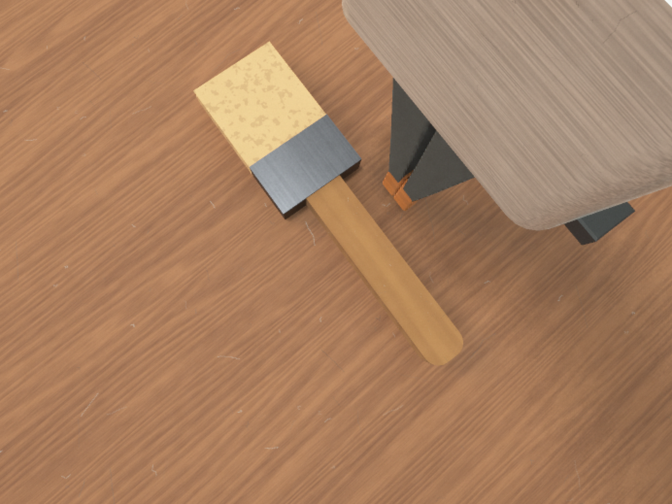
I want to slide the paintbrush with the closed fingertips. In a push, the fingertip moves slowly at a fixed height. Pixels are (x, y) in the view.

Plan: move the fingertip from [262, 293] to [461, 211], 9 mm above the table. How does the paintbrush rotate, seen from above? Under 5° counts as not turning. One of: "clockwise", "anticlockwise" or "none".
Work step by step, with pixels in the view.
In the view, it goes mostly right.
The center of mass is at [317, 183].
The push's line passes below the center of mass.
Pushing right, below the center of mass, turns it counterclockwise.
Answer: anticlockwise
